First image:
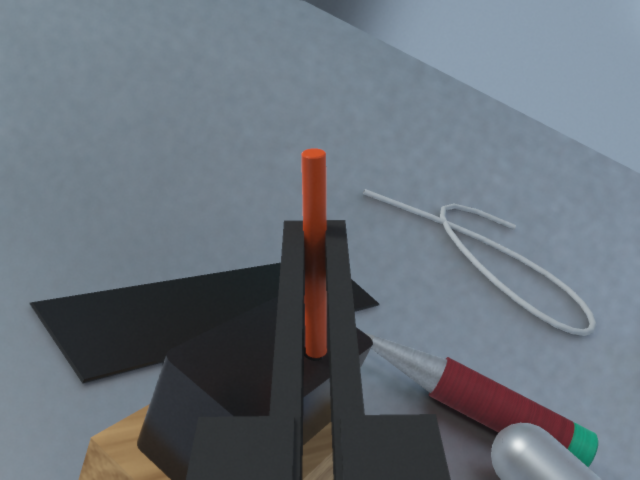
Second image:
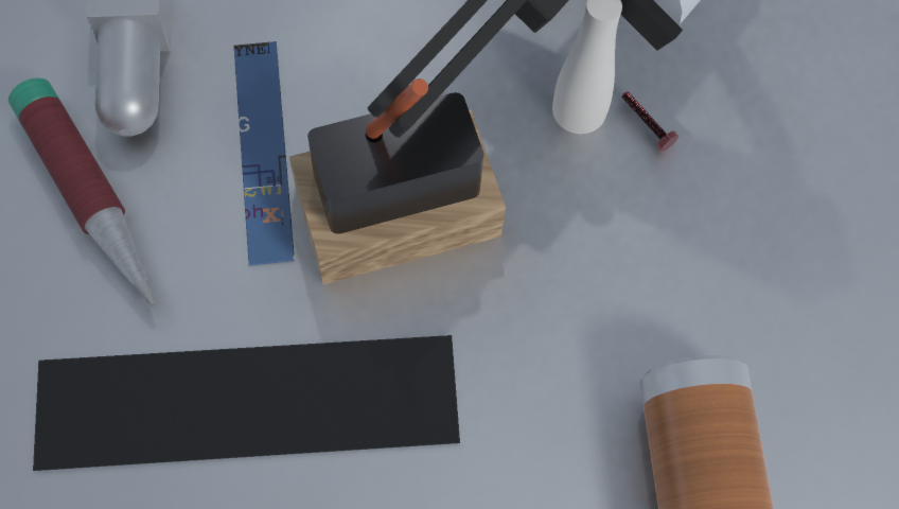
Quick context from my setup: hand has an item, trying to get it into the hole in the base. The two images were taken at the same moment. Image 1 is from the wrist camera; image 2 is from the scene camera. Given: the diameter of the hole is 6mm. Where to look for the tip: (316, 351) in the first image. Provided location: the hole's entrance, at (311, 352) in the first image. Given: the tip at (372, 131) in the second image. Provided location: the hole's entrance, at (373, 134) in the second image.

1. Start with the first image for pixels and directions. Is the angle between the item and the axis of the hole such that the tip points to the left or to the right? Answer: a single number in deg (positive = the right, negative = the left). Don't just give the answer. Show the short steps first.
Tip at (316, 351)
50 mm back along its center line: (314, 181)
If it were straight, that would be at (392, 192)
The difference has a component of 74.3 px to the left
At about 4.3 px/mm, that's 74.3 / 4.3 = 17.3 mm
Its top leans asin(17.3 / 50) = 20° that way, so its tip points to the right
So: 20

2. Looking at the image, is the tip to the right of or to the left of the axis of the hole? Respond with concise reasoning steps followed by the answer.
Tip at (316, 351), hole at (311, 352)
Gap along the axis ≈ 1.1 mm
Pushed straight in, it lands at (314, 354)
Its miss has a component of 3.6 px to the right
Scale that way ≈ 3.72 px/mm
Offset = 3.6 / 3.72 = 1.0 mm
So: Right

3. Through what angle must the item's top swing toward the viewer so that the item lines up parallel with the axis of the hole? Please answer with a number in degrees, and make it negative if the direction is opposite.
-7
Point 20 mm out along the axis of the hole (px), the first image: (339, 294)
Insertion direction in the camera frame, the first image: [-0.35, 0.82, 0.45]
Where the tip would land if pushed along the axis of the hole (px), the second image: (373, 132)

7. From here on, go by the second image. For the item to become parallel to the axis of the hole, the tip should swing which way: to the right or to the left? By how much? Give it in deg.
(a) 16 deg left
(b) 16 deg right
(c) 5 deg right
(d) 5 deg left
b

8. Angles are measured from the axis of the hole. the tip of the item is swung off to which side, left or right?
left
